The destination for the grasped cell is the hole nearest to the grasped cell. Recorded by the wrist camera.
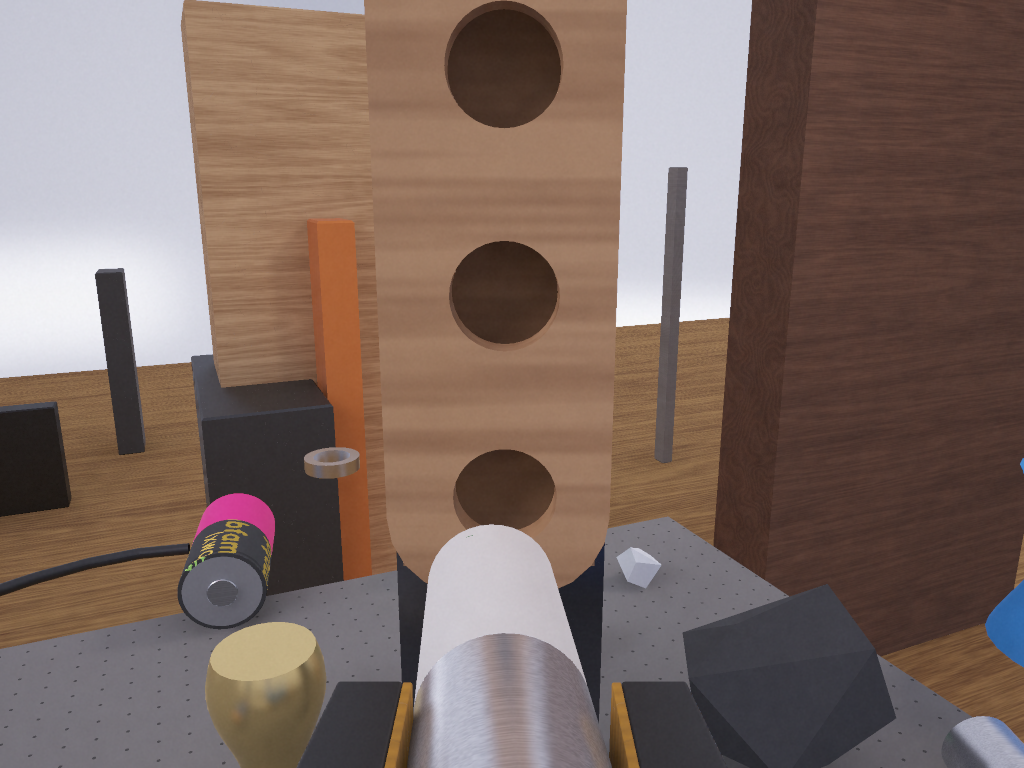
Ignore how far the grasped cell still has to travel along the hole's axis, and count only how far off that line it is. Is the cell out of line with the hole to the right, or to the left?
left
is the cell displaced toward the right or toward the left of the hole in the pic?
toward the left
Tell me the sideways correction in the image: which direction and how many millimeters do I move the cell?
Right, 2.0 mm
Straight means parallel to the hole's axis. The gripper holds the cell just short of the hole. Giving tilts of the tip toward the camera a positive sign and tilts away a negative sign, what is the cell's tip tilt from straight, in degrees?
-7°
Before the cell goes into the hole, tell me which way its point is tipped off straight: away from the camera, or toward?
Away
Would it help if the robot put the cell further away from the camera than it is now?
No
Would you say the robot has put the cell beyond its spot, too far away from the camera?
Yes
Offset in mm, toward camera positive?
-1.6 mm
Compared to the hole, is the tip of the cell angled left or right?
Left.
